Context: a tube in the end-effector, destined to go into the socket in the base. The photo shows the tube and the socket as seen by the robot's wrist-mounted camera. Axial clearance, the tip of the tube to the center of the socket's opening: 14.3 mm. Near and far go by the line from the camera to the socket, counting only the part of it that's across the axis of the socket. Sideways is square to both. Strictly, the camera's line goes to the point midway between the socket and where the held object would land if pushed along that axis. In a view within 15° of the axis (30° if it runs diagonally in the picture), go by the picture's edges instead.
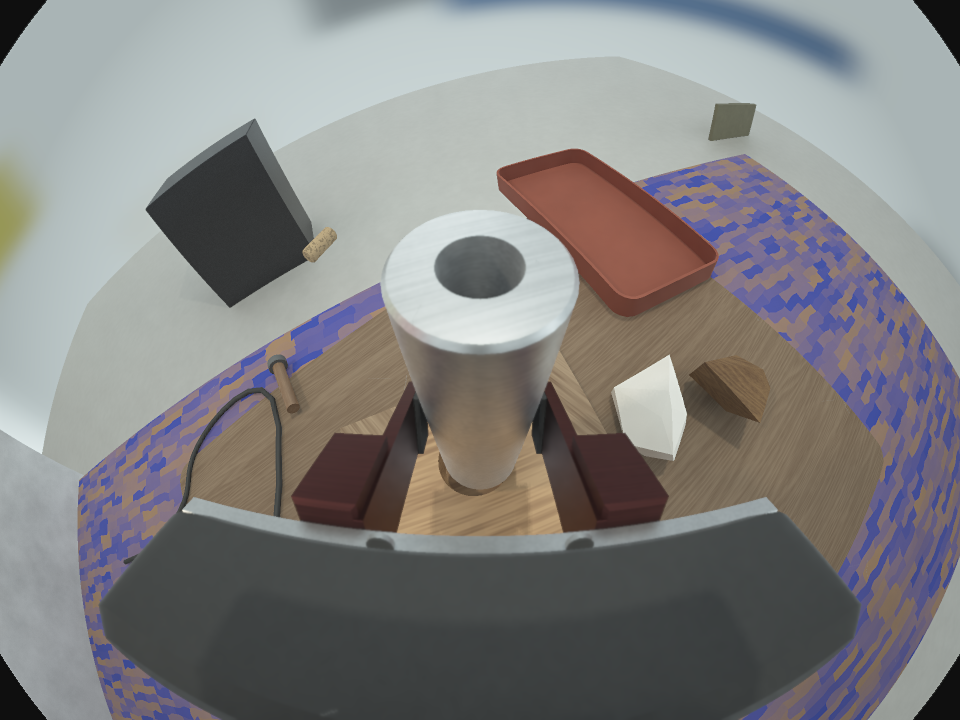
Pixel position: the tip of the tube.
(479, 453)
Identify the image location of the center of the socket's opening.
(474, 459)
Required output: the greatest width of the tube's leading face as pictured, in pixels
73
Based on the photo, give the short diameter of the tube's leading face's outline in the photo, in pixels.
69
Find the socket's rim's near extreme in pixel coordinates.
(493, 490)
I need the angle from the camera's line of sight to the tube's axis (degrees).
15
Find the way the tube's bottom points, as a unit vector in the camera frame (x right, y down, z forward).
[0.00, 0.51, 0.86]
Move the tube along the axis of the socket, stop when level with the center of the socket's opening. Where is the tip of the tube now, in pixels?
(483, 460)
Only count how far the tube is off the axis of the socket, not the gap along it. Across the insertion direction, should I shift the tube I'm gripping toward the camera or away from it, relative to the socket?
I should shift it away from the camera.
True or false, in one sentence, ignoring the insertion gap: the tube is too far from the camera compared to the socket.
False, it is not too far from the camera.
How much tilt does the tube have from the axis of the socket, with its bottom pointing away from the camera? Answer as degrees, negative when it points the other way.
5
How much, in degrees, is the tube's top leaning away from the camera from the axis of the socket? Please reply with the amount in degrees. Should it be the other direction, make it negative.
-5
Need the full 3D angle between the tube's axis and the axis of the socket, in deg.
9
